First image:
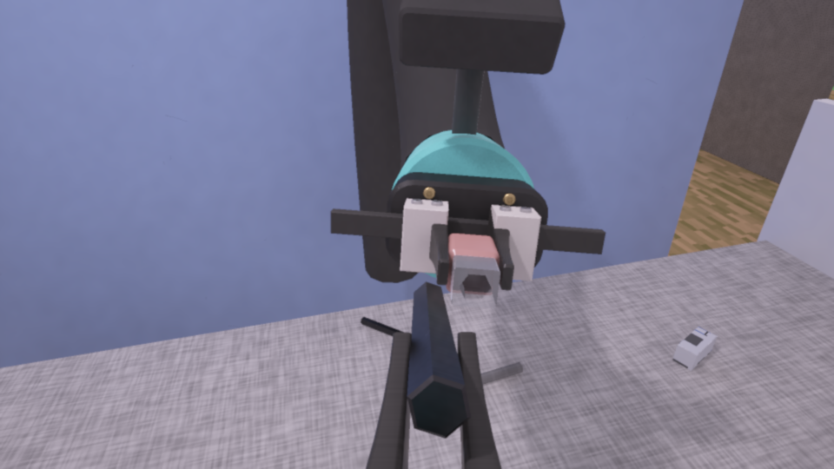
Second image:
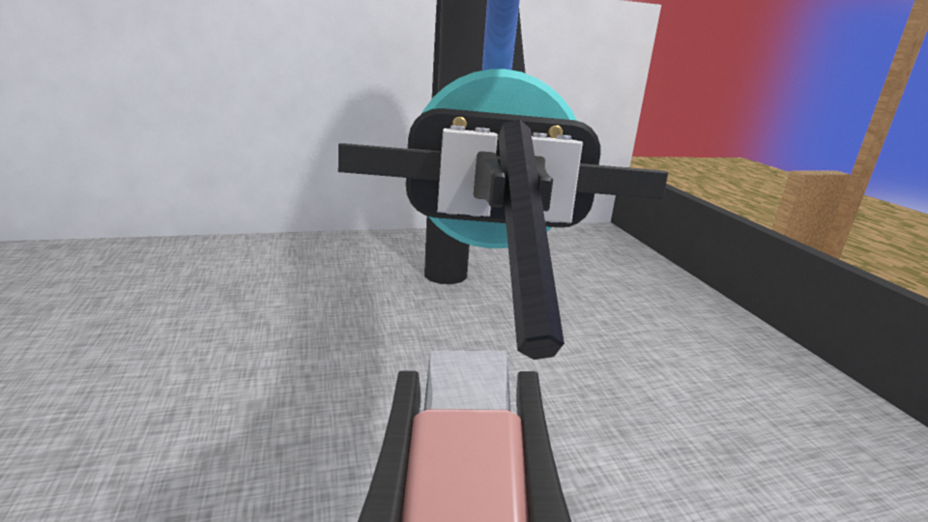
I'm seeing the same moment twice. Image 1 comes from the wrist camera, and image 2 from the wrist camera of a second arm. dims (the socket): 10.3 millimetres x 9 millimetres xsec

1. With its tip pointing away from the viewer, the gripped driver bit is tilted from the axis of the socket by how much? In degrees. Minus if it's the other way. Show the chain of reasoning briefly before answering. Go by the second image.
Tip at (540, 349)
50 mm back along its center line: (520, 183)
If it were straight, that would be at (523, 213)
The difference has a component of 31.6 px toward the viewer
At about 3.21 px/mm, that's 31.6 / 3.21 = 9.8 mm
Its back end leans asin(9.8 / 50) = 11° that way, so its tip points away from the viewer
Answer: 11
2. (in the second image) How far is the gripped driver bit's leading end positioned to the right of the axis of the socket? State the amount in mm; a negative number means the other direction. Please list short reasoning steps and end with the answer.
Tip at (540, 349), socket at (468, 374)
Gap along the axis ≈ 7.0 mm
Pushed straight in, it lands at (544, 377)
Its miss has a component of 75.4 px to the right
Scale that way ≈ 5.35 px/mm
Offset = 75.4 / 5.35 = 14.1 mm
Answer: 14.1
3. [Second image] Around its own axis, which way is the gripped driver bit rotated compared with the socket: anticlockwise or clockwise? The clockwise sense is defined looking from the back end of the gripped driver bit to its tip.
clockwise
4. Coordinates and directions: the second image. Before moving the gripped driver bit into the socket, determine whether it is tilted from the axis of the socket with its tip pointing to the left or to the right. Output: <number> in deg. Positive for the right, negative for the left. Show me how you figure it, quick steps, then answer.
Tip at (540, 349)
50 mm back along its center line: (520, 183)
If it were straight, that would be at (523, 213)
The difference has a component of 2.7 px to the left
At about 3.74 px/mm, that's 2.7 / 3.74 = 0.7 mm
Its back end leans asin(0.7 / 50) = 1° that way, so its tip points to the right
Answer: 1
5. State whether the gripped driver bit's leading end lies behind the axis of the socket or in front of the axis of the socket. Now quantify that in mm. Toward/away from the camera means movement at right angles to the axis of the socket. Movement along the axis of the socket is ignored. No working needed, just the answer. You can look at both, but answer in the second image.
2.0 mm behind
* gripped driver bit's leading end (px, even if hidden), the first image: (429, 296)
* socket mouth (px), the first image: (475, 288)
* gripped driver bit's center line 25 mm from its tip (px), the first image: (431, 318)
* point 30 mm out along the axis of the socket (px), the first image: (484, 334)
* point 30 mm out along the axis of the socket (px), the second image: (470, 272)
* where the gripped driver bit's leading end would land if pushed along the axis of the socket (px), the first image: (429, 287)
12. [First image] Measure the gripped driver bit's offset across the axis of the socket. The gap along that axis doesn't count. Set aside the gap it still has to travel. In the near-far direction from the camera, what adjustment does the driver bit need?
Move it farther from the camera.
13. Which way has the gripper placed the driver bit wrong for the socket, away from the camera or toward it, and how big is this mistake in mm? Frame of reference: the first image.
Toward the camera, 1.1 mm.
